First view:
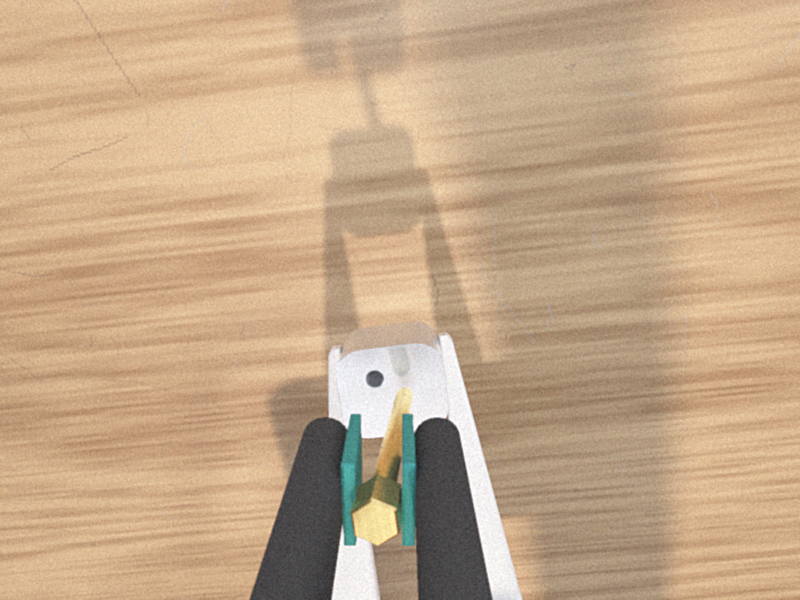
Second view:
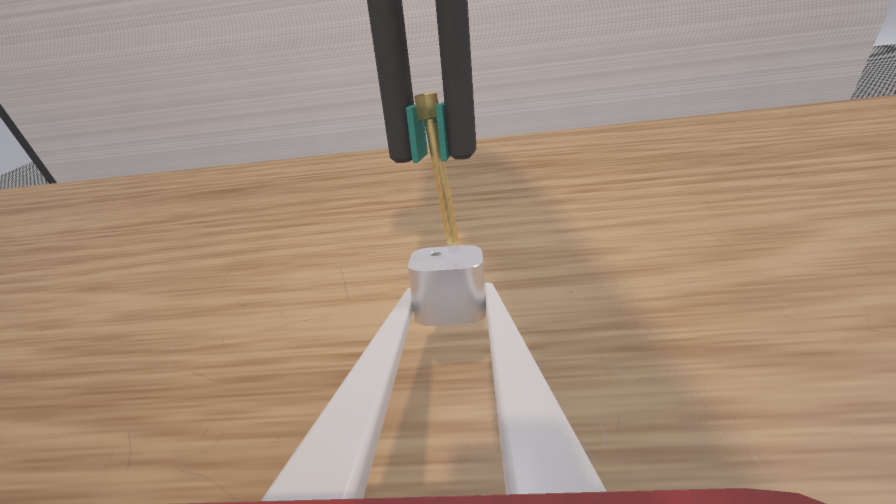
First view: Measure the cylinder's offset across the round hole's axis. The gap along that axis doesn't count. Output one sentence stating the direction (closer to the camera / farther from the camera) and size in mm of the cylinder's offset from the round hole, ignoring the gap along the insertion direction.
The cylinder is 2.0 mm farther from the camera.
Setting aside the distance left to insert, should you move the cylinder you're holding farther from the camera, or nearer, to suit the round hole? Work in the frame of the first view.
Nearer
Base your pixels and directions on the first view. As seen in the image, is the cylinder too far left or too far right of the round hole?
Too far right
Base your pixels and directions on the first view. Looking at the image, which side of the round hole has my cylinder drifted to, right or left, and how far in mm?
Right, 8.5 mm
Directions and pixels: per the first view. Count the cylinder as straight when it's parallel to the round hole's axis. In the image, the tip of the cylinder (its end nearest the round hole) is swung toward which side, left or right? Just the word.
right
